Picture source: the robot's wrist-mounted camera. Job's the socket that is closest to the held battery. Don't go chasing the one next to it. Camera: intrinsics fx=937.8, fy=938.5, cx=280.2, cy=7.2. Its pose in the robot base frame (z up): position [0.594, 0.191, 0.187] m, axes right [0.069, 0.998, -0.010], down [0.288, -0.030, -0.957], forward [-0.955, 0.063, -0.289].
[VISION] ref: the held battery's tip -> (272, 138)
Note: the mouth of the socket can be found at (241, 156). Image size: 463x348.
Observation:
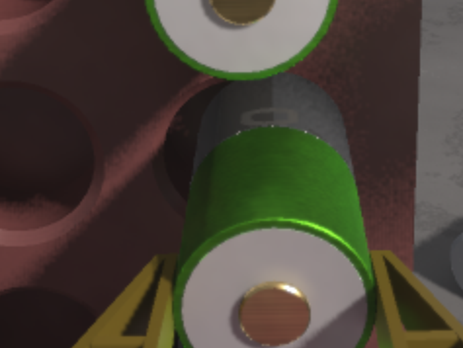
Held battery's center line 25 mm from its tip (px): (273, 210)
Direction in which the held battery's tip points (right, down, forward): [-0.01, -0.30, 0.95]
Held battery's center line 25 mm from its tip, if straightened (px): (282, 208)
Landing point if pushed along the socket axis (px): (272, 136)
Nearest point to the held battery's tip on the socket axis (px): (241, 159)
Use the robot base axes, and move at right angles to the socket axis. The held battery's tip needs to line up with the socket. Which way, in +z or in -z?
-z
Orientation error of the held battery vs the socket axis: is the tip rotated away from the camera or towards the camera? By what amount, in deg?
0°
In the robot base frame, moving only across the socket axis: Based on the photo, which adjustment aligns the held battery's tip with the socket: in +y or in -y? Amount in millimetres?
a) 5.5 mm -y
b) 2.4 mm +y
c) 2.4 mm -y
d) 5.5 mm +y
a
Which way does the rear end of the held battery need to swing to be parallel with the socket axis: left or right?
Right
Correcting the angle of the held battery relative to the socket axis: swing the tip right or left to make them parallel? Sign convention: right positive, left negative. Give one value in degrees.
-3
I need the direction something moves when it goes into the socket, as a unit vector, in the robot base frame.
[-1.00, 0.00, 0.00]
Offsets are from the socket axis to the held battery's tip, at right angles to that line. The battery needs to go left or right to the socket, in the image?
Left
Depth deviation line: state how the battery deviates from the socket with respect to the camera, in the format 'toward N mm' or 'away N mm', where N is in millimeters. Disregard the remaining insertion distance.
toward 3.3 mm
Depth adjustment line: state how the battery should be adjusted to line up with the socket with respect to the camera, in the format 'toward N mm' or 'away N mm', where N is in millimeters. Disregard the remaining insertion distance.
away 3.3 mm
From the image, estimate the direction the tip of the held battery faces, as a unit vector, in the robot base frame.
[-1.00, 0.06, 0.01]
